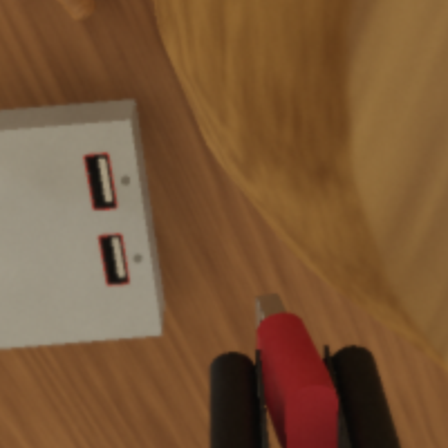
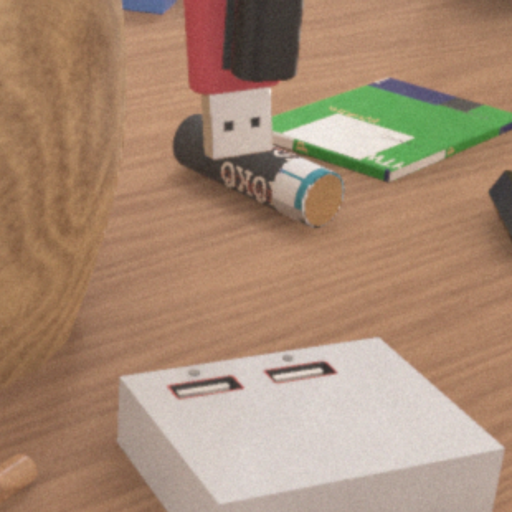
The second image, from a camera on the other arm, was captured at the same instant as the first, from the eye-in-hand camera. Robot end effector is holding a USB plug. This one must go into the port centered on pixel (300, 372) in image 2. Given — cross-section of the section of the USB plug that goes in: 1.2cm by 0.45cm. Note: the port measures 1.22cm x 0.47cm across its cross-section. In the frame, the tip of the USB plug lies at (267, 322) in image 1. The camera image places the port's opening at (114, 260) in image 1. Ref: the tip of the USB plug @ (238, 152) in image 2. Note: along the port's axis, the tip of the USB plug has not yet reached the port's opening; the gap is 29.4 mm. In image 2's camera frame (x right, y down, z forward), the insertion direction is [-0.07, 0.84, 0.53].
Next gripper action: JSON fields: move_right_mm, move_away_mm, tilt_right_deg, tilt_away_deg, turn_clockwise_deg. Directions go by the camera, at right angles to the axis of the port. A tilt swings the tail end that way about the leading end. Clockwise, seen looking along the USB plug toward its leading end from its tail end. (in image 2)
{"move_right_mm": 14.8, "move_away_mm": -28.3, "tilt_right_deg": 7, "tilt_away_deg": -5, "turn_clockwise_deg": -2}

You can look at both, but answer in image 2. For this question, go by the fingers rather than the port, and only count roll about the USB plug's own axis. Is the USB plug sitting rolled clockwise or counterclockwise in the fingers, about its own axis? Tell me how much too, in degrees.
0 deg
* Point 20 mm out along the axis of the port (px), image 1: (104, 308)
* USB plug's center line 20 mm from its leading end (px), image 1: (290, 378)
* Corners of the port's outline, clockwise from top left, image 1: (99, 236), (120, 234), (128, 283), (107, 284)
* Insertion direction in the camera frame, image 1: [-0.04, -0.49, 0.87]
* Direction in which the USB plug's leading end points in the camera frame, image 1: [-0.17, -0.41, 0.90]
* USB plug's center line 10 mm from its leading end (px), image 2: (236, 98)
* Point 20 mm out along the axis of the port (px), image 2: (312, 269)
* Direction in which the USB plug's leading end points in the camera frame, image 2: [0.05, 0.89, 0.45]
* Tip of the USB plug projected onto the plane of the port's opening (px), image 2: (227, 297)
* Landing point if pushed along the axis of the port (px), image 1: (259, 249)

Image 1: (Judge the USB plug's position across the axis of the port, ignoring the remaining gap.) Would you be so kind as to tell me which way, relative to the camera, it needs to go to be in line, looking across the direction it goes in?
Away from the camera

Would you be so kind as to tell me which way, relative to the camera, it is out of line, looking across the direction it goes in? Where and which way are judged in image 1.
Toward the camera

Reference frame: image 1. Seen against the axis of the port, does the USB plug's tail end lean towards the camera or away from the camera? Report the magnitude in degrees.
5 deg towards
